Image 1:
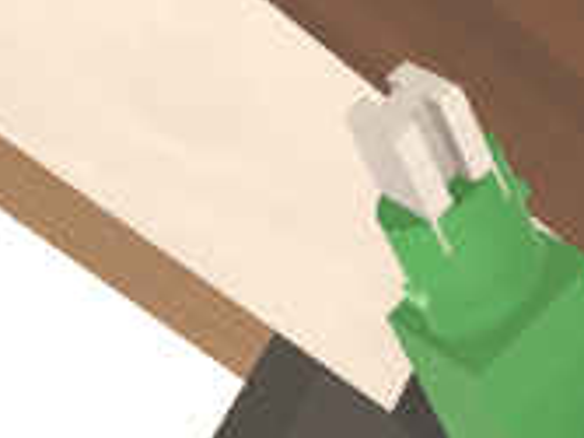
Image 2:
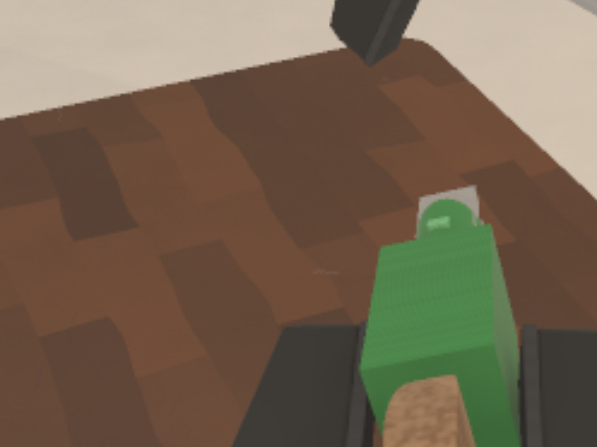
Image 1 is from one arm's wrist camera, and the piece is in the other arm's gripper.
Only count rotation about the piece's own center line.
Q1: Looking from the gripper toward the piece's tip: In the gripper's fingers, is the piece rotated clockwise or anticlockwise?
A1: anticlockwise

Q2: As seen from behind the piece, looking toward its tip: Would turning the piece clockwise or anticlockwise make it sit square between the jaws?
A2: clockwise

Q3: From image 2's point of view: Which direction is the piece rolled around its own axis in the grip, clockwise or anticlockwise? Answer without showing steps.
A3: anticlockwise

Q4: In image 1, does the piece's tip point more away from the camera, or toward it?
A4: toward
